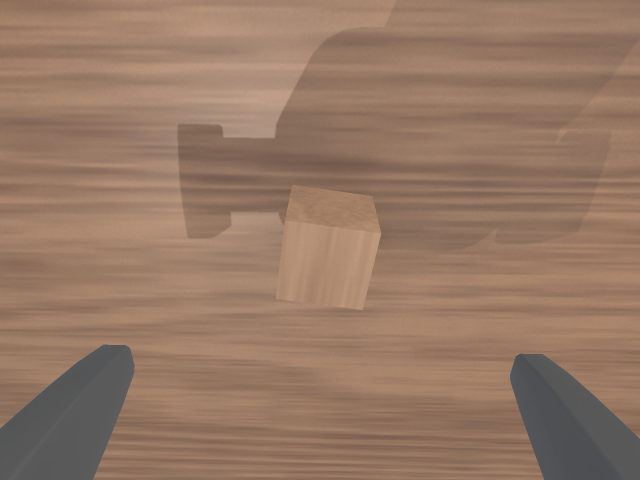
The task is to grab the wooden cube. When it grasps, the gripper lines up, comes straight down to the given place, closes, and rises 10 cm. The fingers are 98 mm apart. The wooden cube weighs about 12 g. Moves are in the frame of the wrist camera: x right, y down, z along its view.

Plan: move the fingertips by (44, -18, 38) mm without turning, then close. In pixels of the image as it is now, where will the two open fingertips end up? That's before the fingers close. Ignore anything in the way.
(307, 275) and (590, 281)

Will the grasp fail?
Yes

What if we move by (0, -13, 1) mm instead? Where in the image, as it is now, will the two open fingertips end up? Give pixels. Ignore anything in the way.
(135, 306) and (511, 313)

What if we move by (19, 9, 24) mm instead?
(226, 364) and (539, 371)

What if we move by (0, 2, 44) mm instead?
(185, 328) and (457, 334)

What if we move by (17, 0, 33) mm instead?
(225, 330) and (518, 336)

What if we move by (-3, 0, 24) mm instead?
(156, 336) and (469, 343)
